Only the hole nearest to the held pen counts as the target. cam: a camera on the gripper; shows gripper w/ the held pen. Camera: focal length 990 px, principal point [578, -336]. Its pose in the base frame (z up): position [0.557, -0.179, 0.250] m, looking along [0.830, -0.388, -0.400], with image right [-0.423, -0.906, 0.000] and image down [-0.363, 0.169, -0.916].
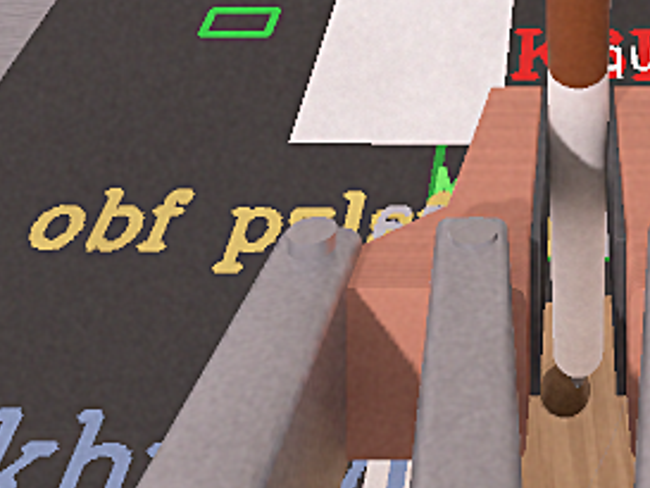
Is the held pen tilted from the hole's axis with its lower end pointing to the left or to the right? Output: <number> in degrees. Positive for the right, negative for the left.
0
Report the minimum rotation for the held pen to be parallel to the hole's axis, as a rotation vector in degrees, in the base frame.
[2, 4, 0]
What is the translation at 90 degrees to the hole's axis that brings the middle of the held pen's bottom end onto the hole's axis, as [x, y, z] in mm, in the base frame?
[0.7, 1.9, 0.0]
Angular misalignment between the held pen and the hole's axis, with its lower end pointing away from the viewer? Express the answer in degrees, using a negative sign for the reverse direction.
4
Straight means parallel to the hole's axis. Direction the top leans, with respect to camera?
Toward the camera.
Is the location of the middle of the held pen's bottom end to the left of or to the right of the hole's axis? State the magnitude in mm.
right, 2.0 mm
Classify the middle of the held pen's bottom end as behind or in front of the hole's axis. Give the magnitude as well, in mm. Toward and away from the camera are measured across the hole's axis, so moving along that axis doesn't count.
behind, 0.1 mm
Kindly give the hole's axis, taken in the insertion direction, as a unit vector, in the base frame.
[0.00, 0.00, -1.00]
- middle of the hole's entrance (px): [565, 387]
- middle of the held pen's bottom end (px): [578, 385]
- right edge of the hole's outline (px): [590, 387]
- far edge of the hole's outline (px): [565, 360]
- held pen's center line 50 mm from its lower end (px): [578, 174]
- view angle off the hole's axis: 30 deg
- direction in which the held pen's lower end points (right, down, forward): [0.00, 0.89, 0.46]
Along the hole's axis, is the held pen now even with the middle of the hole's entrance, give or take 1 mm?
yes
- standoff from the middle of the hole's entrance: 0.2 mm
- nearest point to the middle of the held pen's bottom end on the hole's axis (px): [565, 386]
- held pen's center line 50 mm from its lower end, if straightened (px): [578, 151]
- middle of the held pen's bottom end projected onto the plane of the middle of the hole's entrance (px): [578, 386]
